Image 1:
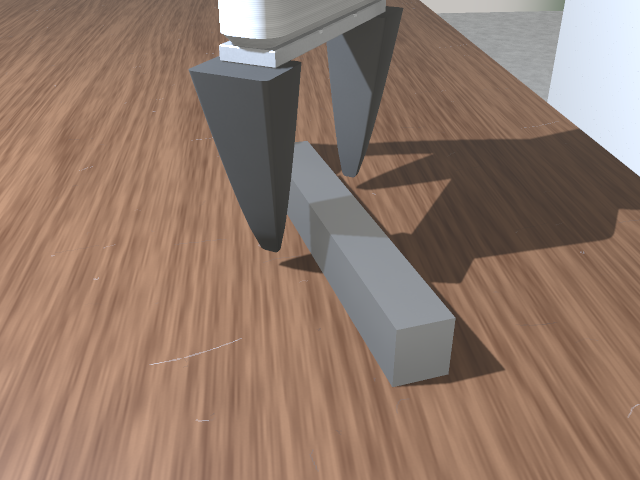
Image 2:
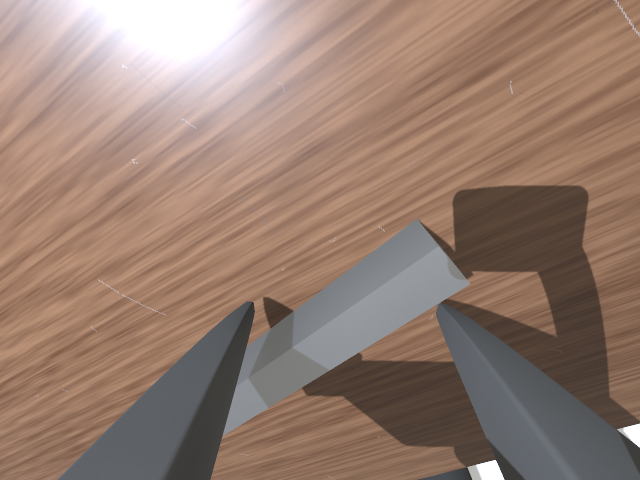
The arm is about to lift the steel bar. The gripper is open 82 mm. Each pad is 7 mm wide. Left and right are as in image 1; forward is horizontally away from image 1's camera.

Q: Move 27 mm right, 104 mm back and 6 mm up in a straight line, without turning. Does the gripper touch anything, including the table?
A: No.
